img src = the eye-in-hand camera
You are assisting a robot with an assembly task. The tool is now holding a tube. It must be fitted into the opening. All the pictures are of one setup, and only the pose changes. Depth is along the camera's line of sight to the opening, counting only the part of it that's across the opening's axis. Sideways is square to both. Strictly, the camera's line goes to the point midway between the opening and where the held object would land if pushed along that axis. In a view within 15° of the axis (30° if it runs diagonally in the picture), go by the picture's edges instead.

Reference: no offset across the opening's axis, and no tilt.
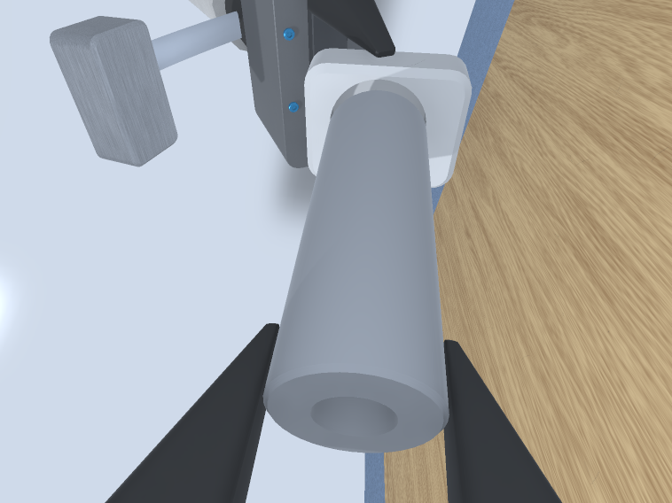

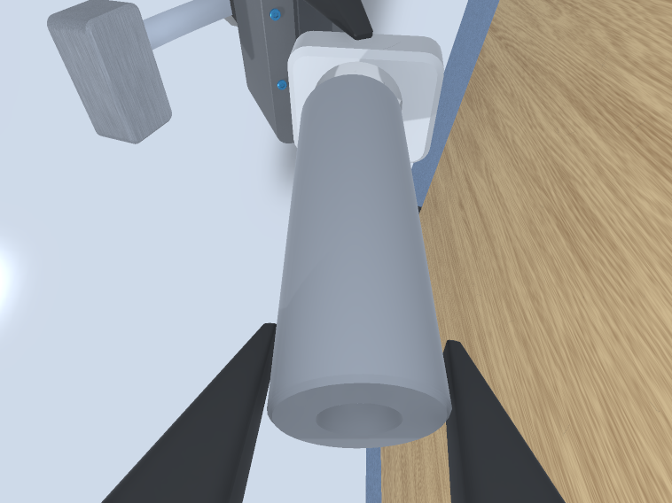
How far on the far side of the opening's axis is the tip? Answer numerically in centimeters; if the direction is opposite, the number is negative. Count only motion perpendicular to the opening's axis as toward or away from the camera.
-0.67
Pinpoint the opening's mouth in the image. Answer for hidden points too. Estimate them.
x=357, y=105
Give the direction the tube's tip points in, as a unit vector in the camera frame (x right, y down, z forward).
[0.00, -0.74, 0.68]

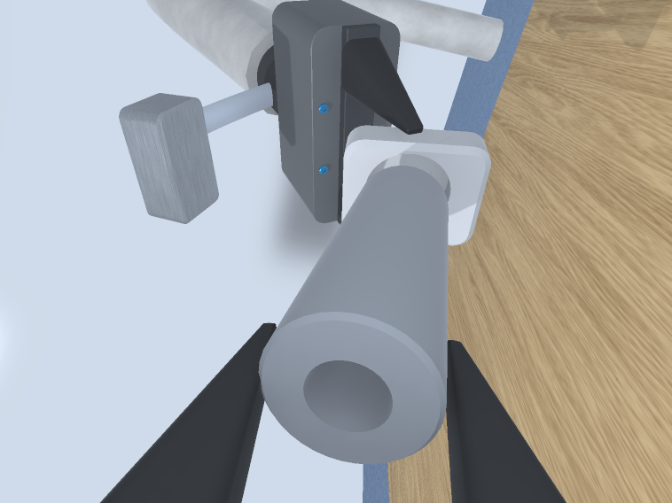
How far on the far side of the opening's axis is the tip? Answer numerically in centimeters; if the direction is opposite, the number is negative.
-0.15
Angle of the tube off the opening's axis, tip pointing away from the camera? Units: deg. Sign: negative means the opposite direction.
15
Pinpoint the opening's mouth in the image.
x=407, y=192
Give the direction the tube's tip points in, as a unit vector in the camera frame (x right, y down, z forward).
[0.22, -0.39, 0.89]

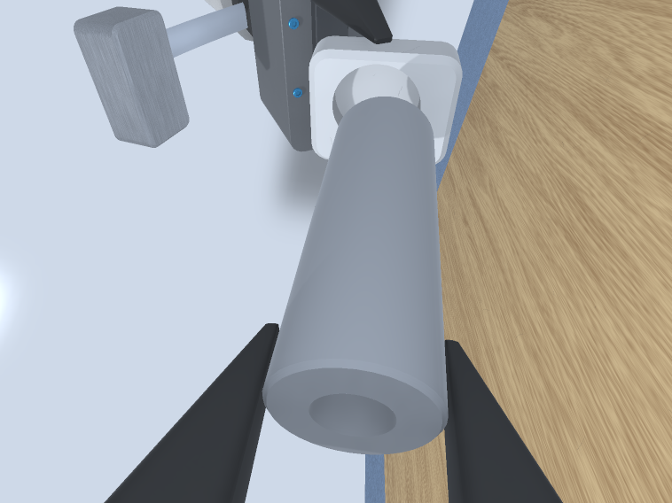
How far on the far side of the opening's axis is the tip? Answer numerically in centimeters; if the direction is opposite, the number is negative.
0.00
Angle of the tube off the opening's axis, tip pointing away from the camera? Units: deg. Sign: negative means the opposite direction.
2
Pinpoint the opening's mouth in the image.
x=376, y=107
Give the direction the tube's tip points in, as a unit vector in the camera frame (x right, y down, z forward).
[0.13, -0.66, 0.74]

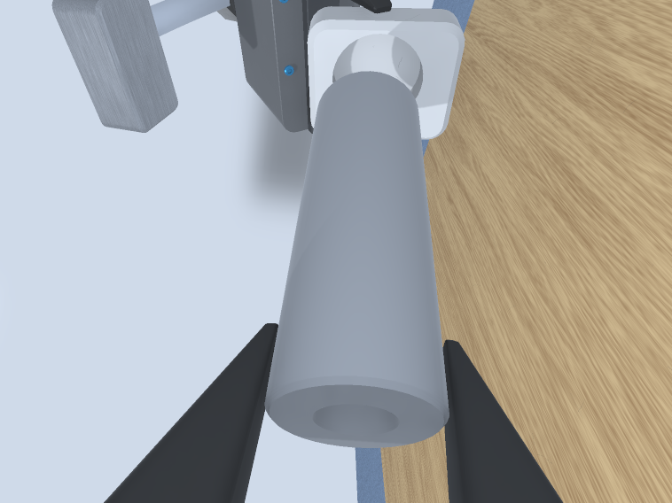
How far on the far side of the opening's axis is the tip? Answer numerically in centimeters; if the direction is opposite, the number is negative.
-0.07
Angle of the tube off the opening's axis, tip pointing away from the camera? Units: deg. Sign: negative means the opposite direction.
-2
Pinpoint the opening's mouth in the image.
x=377, y=80
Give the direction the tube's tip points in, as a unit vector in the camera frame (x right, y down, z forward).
[0.06, -0.74, 0.67]

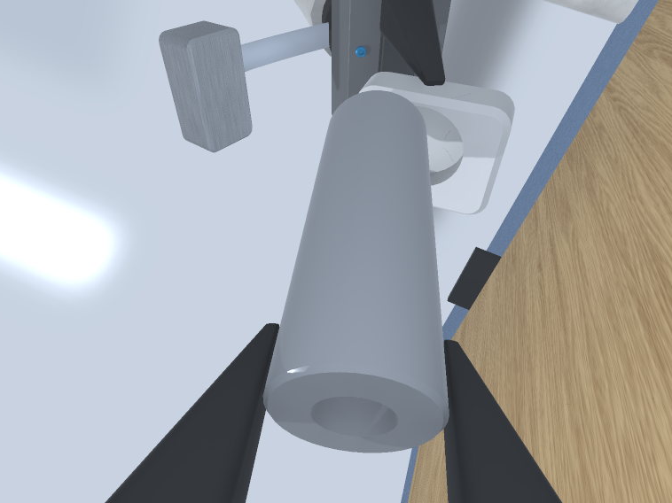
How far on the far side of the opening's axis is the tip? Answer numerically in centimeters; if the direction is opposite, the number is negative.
-0.66
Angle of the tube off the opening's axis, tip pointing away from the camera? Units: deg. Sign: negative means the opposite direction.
5
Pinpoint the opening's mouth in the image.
x=417, y=148
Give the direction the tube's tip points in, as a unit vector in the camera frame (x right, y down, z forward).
[0.10, -0.68, 0.72]

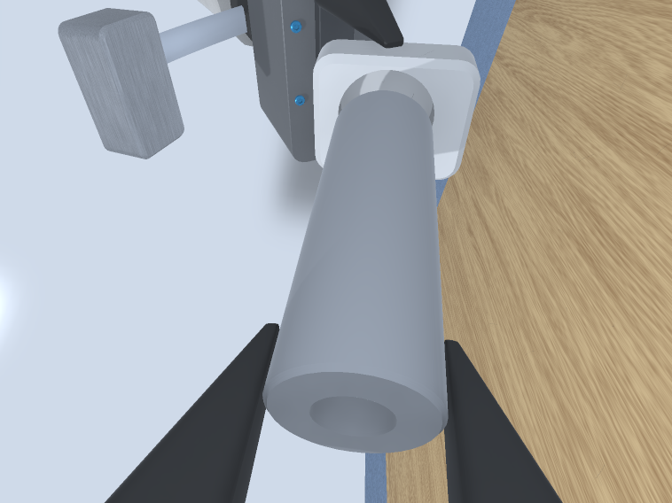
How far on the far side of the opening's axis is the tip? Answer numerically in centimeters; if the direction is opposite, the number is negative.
0.22
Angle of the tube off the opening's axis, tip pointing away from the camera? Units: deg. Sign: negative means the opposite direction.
0
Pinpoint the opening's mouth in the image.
x=385, y=117
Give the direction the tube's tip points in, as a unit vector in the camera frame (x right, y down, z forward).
[0.12, -0.68, 0.72]

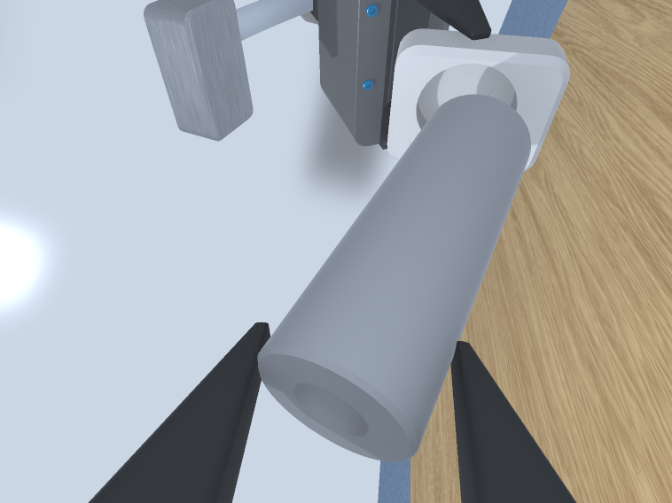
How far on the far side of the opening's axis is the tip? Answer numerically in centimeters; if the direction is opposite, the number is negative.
0.16
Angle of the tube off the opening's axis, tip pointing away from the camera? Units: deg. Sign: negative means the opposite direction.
6
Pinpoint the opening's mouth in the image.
x=465, y=110
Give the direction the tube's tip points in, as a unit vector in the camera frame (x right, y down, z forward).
[0.46, -0.63, 0.62]
